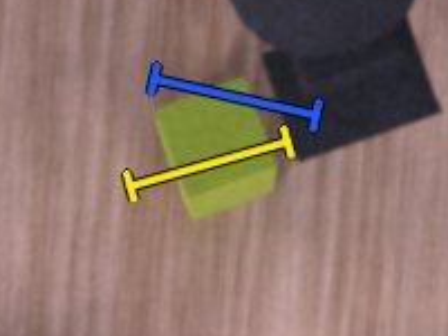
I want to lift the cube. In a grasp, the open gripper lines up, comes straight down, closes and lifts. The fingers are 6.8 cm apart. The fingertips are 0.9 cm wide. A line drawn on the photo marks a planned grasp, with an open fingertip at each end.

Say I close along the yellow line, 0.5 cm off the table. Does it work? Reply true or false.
true
